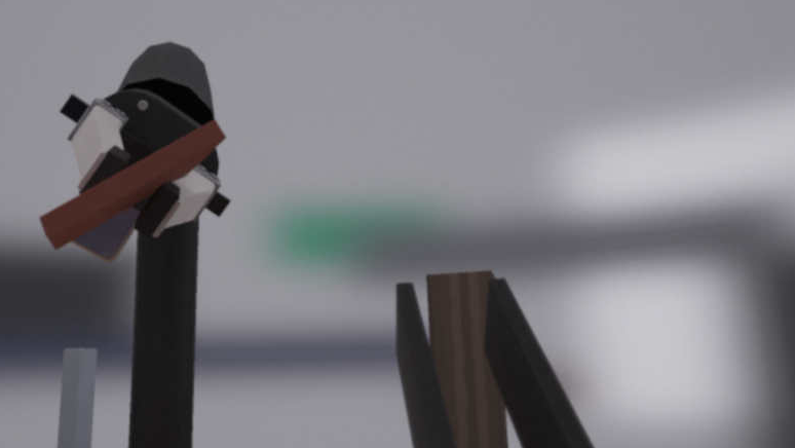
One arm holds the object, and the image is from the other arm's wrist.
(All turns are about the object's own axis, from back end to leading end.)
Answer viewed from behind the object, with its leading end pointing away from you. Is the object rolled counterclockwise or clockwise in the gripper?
counterclockwise
